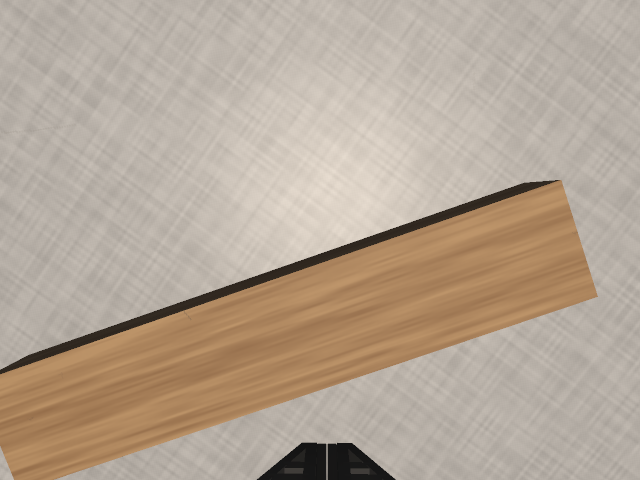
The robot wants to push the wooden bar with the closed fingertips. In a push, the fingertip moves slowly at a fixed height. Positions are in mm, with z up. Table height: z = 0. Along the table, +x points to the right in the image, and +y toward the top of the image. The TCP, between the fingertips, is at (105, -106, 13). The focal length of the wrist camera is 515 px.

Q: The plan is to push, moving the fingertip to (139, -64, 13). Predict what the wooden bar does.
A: It slides, and turns counterclockwise by about 10° (seen from above).

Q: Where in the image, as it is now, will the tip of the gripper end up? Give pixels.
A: (466, 297)

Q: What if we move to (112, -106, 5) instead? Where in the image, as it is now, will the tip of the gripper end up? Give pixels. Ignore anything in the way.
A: (351, 446)

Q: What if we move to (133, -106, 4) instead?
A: (431, 444)
